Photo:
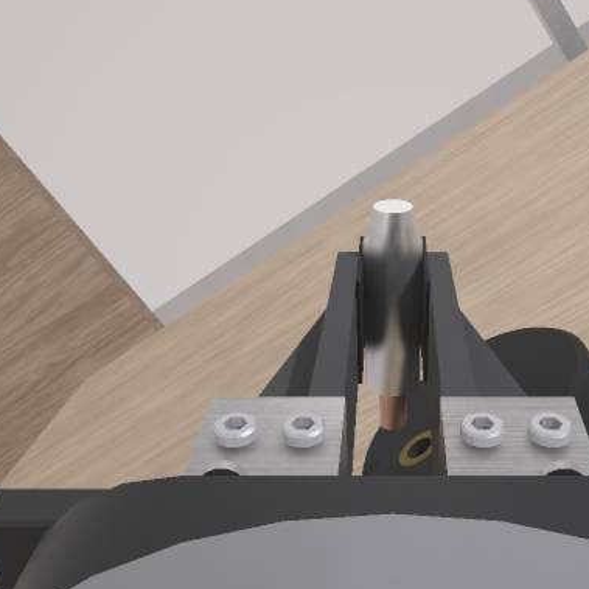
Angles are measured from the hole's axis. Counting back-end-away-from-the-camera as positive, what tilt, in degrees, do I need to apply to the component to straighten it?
17 degrees
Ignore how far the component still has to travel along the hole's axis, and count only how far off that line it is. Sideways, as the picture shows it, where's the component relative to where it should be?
Too far left
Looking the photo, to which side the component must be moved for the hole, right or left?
Right
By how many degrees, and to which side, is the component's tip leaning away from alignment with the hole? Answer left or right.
31 degrees, left
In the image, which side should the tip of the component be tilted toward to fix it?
Right
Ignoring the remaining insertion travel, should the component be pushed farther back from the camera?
No.
